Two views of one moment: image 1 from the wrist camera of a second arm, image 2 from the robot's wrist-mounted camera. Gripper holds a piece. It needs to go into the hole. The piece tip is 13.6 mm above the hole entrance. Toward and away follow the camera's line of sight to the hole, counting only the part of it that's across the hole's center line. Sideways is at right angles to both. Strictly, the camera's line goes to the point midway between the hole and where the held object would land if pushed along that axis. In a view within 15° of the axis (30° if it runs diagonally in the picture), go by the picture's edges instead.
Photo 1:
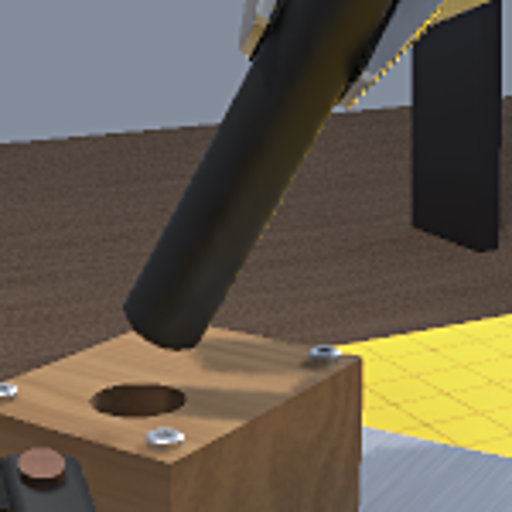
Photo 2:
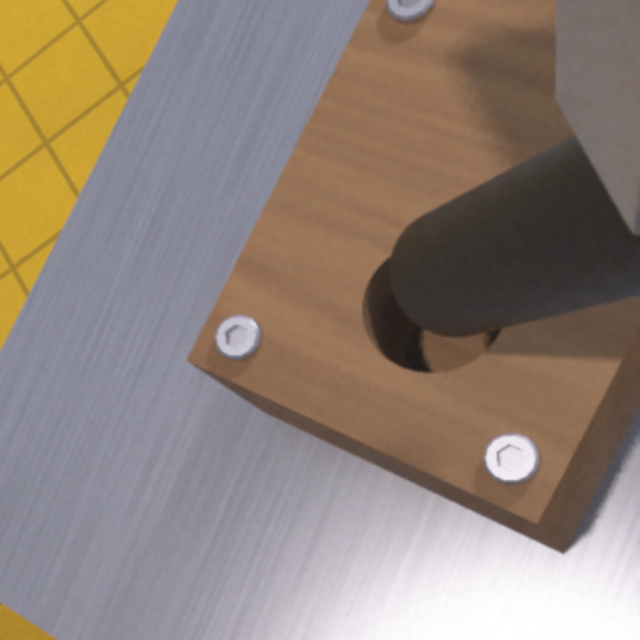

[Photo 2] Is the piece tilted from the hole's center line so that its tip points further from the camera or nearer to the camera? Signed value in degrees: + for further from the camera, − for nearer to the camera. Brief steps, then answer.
Tip at (450, 274)
30 mm back along its center line: (578, 225)
If it were straight, that would be at (398, 182)
The difference has a component of 109.8 px nearer to the camera
At about 10.41 px/mm, that's 109.8 / 10.41 = 10.5 mm
Its top leans asin(10.5 / 30) = 20° that way, so its tip points further from the camera
So: +20
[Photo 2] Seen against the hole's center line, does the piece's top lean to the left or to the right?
right
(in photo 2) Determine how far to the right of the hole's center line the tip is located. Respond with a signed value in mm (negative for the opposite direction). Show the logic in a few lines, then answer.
Tip at (450, 274), hole at (433, 305)
Gap along the axis ≈ 13.6 mm
Pushed straight in, it lands at (468, 305)
Its miss has a component of 29.8 px to the right
Scale that way ≈ 8.67 px/mm
Offset = 29.8 / 8.67 = 3.4 mm
So: +3.4
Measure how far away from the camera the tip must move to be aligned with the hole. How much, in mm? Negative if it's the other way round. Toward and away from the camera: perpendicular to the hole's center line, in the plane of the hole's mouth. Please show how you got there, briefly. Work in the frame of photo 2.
Photo 2: tip at (450, 274), hole at (433, 305)
Photo 1: tip at (158, 328), hole at (137, 400)
Let g be the gap along the axis, d the offset away from photo 2's camera, and s the offset to the right in photo 2
s ≈ 3.4 mm
In photo 2 it looks 2.0 mm out along the axis: 0.31 g + 0.95 d - 0.03 s = 2.0
In photo 1 it looks 12.3 mm out along the axis: 0.93 g + 0.34 d + 0.09 s = 12.3
Solving: g = 13.7 mm, d = -2.3 mm
So: +2.3
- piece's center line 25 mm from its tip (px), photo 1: (224, 211)
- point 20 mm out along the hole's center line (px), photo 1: (135, 290)
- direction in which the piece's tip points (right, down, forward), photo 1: [-0.39, 0.83, 0.40]
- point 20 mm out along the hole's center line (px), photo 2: (401, 257)
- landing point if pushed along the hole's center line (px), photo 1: (160, 401)
